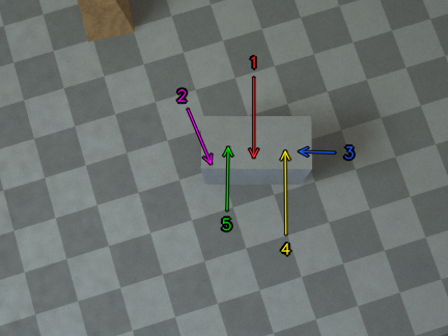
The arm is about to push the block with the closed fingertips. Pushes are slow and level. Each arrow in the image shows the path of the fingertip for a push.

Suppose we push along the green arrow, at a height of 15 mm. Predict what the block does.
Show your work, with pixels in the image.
The push goes from (227, 210) to (228, 147).
In the image, it goes mostly up.
The center of mass is at (254, 152).
The push's line passes left of the center of mass.
Pushing up, left of the center of mass, turns it clockwise.
Answer: It slides, and turns clockwise by about 30° (seen from above).
